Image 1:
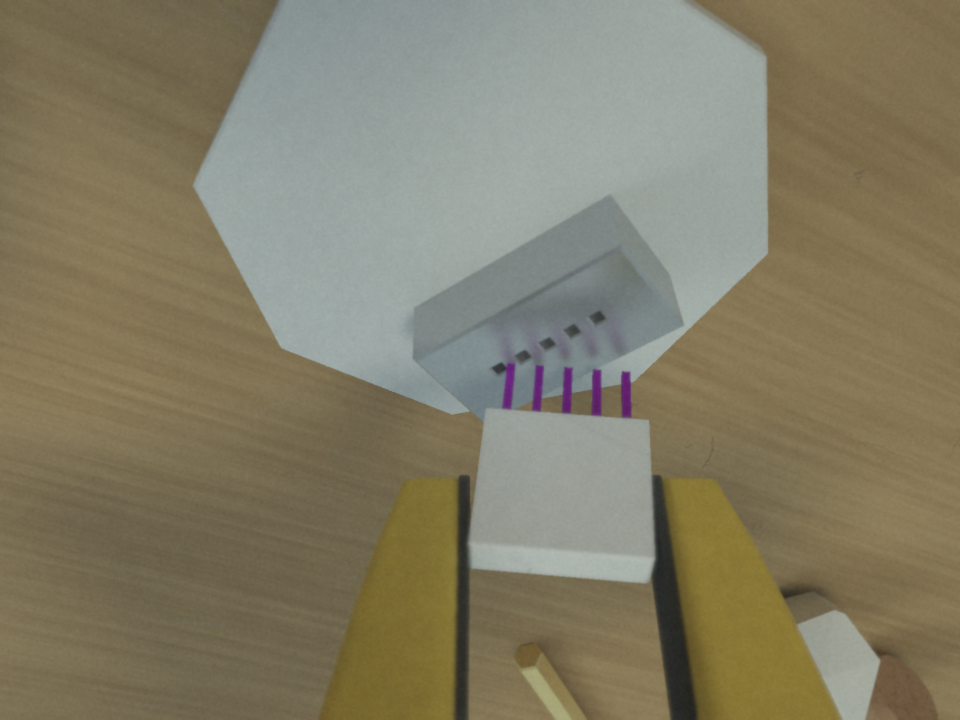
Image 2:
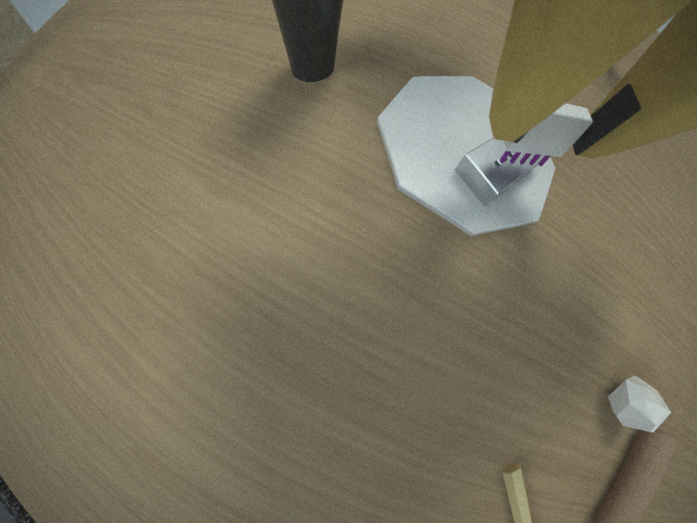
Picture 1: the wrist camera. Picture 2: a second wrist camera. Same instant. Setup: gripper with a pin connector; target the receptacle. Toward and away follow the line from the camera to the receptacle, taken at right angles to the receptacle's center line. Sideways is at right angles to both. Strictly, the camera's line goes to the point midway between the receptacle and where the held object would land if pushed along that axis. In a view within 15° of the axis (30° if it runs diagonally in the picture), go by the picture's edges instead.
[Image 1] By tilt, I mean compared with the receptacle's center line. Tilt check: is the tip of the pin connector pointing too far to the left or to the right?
right
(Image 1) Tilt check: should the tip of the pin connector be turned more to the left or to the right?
left
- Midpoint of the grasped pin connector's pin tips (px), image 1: (568, 370)
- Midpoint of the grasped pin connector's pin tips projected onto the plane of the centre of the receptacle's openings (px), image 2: (519, 164)
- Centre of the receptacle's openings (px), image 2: (510, 154)
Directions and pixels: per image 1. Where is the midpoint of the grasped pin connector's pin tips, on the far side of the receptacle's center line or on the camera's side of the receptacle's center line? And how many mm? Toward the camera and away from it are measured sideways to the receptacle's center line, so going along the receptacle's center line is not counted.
4 mm to the far side
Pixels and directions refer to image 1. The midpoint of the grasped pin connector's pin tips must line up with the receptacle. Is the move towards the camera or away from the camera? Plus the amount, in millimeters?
4 mm towards
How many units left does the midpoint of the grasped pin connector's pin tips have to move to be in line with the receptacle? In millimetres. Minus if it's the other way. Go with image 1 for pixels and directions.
2
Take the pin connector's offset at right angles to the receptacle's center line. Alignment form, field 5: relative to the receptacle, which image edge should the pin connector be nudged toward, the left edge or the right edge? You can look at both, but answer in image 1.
Left edge
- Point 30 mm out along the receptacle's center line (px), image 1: (573, 557)
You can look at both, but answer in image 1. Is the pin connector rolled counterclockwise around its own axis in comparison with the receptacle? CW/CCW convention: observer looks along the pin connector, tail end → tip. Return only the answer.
No
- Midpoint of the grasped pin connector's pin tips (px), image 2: (521, 162)
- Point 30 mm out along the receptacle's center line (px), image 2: (563, 95)
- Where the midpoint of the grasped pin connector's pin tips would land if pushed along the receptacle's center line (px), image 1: (567, 363)
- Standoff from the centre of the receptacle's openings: 1 mm
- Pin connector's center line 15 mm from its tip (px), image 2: (541, 136)
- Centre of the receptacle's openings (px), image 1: (547, 344)
